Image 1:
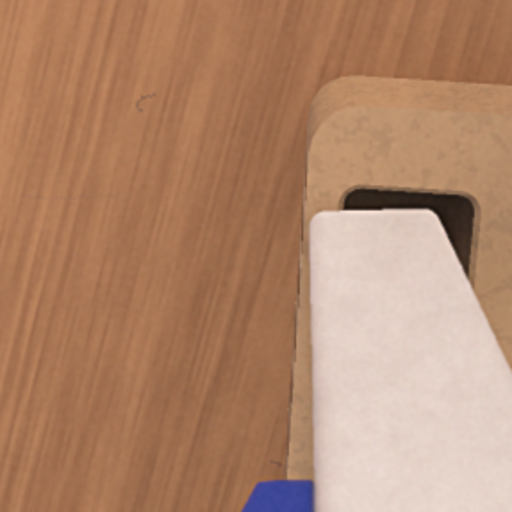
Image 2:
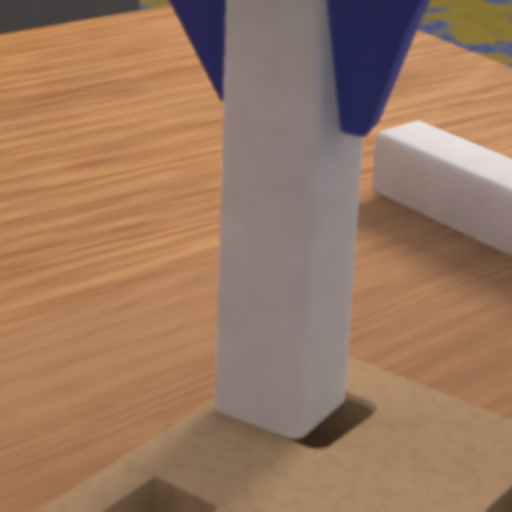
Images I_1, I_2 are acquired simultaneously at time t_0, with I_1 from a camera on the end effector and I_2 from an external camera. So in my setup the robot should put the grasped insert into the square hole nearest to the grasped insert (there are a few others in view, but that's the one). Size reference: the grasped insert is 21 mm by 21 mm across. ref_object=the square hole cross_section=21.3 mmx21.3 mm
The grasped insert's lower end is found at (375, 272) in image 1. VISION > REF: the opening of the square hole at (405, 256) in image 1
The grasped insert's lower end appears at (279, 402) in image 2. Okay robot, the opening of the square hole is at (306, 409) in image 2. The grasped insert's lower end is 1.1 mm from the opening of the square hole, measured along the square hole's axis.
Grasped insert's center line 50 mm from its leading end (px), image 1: (410, 437)
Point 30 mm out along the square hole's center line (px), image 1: (429, 334)
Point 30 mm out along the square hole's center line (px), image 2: (313, 278)
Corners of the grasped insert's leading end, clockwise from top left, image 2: (209, 408), (263, 366), (349, 396), (297, 441)
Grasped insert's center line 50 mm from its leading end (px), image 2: (291, 178)
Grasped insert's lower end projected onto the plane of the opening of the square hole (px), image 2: (279, 406)
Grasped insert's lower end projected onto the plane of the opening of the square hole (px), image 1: (374, 270)
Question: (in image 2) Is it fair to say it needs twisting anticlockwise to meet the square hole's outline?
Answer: No
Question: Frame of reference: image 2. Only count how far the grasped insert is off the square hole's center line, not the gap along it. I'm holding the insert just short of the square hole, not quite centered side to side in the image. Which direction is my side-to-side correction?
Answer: Rightward.
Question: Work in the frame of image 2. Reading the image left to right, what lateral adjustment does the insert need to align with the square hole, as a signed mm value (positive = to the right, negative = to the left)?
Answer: +5.5 mm
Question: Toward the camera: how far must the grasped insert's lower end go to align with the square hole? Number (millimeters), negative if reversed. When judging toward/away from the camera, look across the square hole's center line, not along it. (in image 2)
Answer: 0.4
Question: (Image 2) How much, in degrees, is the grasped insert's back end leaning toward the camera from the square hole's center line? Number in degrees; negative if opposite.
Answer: 0
